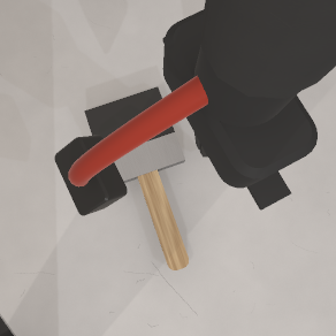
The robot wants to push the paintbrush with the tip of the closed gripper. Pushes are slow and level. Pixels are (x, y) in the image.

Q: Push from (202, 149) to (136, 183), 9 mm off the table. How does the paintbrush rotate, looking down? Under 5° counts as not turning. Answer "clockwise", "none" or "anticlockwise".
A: clockwise
